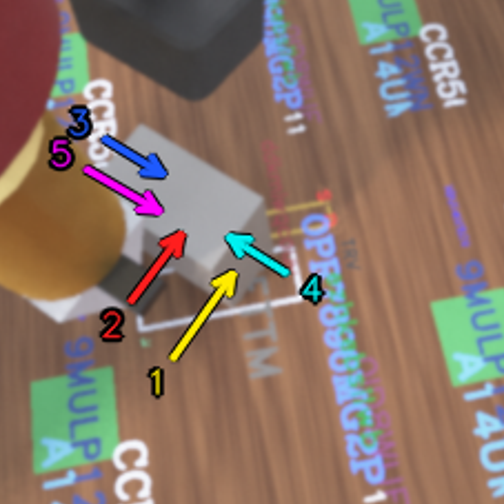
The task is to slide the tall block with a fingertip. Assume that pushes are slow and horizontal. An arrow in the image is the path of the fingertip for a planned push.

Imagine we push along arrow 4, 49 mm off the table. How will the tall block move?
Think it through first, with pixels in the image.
The push goes from (285, 272) to (230, 237).
In the image, it goes mostly left.
The center of mass is at (190, 223). Projected to the push's height, it's at (182, 208).
The push's line passes through the center of mass.
Pushing left, through the center of mass, slides it with almost no turn.
Answer: It slides along with almost no turn.
